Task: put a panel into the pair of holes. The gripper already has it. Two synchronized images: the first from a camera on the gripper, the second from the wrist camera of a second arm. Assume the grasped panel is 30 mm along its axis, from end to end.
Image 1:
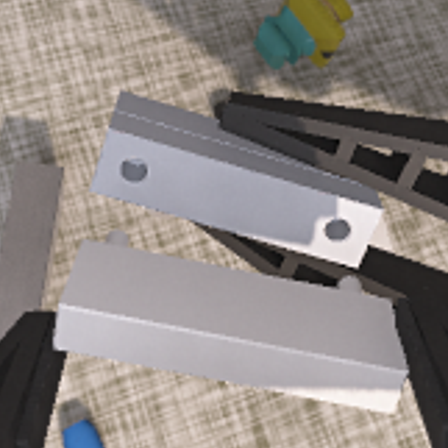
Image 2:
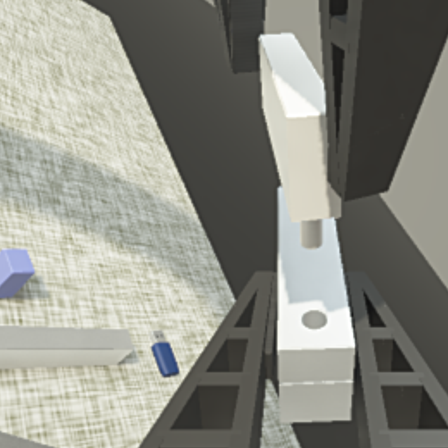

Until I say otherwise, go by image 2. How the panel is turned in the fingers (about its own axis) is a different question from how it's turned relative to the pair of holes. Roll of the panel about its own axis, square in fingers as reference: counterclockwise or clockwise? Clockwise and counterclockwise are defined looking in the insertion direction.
Clockwise
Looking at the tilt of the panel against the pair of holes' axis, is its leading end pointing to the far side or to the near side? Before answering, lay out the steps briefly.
Leading end at [295, 187]
20 mm back along its center line: [292, 108]
If it were straight, that would be at [294, 109]
The difference has a component of 1.3 px to the far side
At about 1.79 px/mm, that's 1.3 / 1.79 = 0.7 mm
Its rear end leans asin(0.7 / 20) = 2° that way, so its leading end points to the near side
So: Near side
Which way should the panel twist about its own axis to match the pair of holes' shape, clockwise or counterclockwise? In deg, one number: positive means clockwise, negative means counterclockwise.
7
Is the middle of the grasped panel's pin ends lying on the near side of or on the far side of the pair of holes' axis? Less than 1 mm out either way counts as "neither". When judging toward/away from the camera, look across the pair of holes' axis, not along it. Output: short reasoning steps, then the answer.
Image 2: leading end at [295, 187], pair of holes at [308, 249]
Image 1: leading end at [234, 261], pair of holes at [237, 201]
Let g be the gap along the axis, d the offset away from image 2's camera, and s the offset to the right in image 2
s ≈ -3.3 mm
In image 2 it looks 14.5 mm out along the axis: 0.78 g + 0.62 d + 0.01 s = 14.5
In image 1 it looks -1.1 mm across the axis (right is positive): -0.92 d + 0.39 s = -1.1
Solving: g = 18.8 mm, d = -0.2 mm
So: neither
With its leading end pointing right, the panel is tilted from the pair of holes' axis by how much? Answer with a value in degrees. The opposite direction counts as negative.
1
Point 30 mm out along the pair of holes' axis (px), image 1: [240, 279]
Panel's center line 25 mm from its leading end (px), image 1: [230, 342]
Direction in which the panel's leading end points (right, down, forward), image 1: [0.04, -0.38, 0.92]
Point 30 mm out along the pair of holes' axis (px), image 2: [309, 144]
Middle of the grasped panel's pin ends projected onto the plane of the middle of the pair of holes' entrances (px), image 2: [295, 250]
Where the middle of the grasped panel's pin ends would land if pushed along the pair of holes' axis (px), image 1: [232, 214]
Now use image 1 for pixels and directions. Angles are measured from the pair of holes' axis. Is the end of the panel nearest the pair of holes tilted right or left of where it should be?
right
